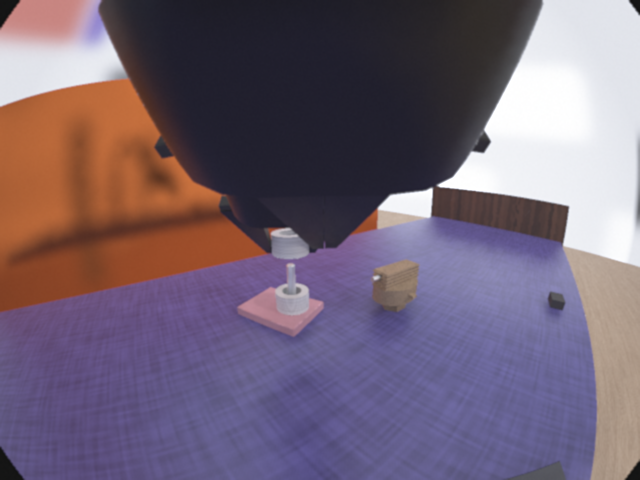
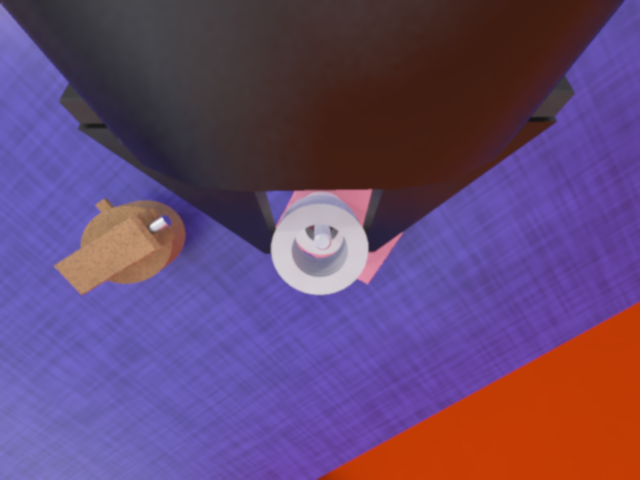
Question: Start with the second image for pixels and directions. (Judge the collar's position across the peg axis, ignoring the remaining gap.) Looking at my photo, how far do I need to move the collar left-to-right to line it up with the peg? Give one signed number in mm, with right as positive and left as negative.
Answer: +1.4 mm
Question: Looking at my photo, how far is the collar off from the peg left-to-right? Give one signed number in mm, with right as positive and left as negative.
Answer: -1.4 mm
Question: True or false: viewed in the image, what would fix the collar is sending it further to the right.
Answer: True
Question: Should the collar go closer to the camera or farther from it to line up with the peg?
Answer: Farther
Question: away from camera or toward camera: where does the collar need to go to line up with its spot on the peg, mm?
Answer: away from camera, 8.6 mm
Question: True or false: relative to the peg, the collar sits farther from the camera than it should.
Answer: False
